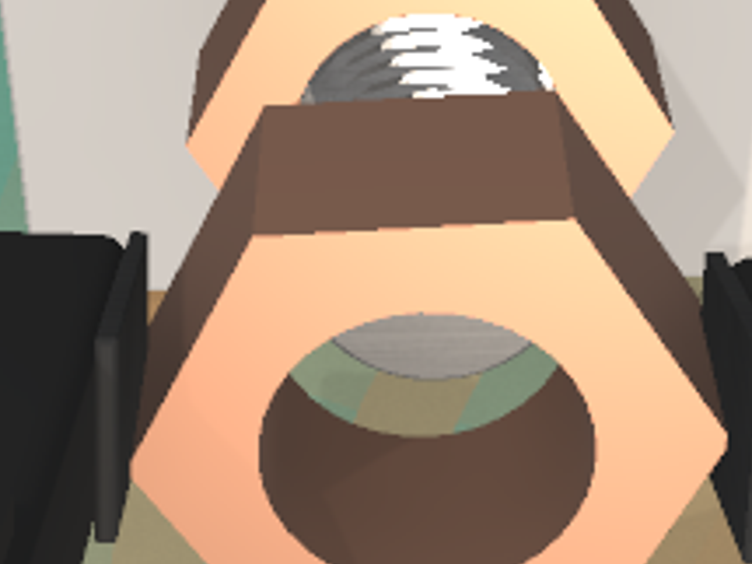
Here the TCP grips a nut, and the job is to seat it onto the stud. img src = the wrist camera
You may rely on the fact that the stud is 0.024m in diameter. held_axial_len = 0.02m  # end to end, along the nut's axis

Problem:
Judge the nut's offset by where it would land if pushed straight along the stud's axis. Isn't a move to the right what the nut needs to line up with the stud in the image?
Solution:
Yes

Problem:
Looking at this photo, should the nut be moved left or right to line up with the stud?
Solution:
It should be moved right.

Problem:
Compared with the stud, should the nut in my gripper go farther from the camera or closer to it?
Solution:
It should go closer to the camera.

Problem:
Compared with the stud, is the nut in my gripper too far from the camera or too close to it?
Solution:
It's too far from the camera.
